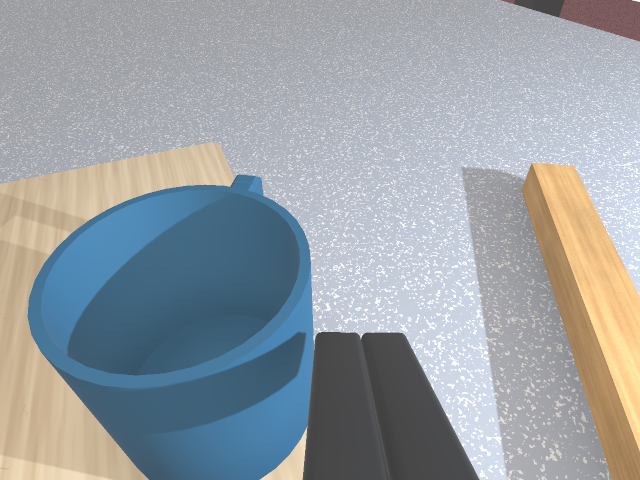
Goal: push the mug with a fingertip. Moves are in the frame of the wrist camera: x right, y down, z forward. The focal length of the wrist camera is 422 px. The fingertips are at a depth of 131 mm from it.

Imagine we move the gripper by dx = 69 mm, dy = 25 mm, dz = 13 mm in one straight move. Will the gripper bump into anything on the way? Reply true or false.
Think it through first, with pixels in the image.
Path of the gripper's tip: [360, 354] to [557, 417]
Height above the table: 69 mm to 40 mm
Nothing is in the way.
Answer: false

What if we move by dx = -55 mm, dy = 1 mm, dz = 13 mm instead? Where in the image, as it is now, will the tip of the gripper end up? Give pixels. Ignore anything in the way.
[196, 348]

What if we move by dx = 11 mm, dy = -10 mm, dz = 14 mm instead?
[388, 313]
